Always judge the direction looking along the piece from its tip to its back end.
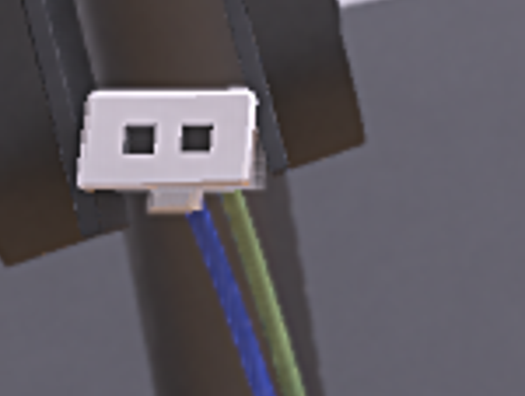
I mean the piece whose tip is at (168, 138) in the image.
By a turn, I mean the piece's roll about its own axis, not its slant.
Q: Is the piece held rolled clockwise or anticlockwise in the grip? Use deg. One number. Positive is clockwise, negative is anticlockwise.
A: 19
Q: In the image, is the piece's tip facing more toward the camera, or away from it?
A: Toward
